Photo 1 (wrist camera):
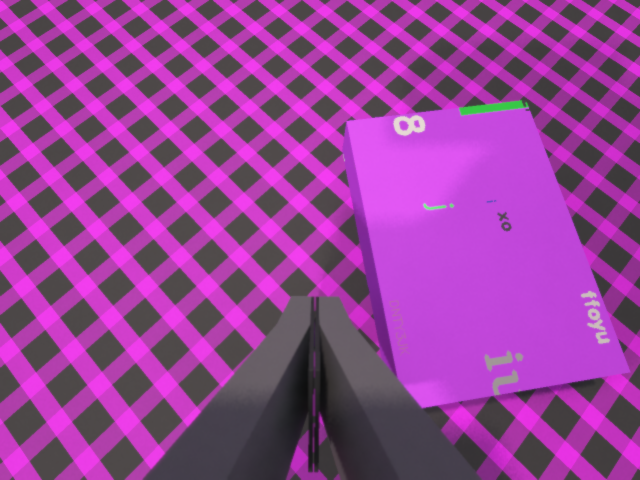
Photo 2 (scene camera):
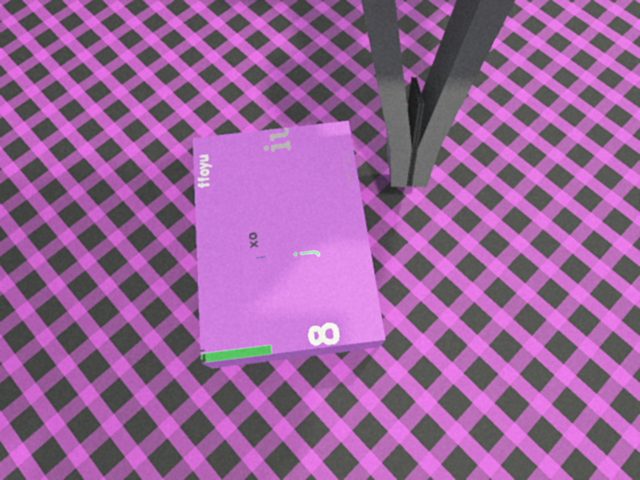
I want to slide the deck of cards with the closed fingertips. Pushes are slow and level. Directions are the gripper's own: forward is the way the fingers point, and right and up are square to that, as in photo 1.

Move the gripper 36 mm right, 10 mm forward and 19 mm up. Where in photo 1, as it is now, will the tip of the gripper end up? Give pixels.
(432, 260)

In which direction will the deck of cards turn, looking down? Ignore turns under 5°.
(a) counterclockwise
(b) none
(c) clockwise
b

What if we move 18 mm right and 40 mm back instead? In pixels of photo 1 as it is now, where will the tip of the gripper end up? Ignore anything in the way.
(423, 452)

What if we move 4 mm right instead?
(329, 332)
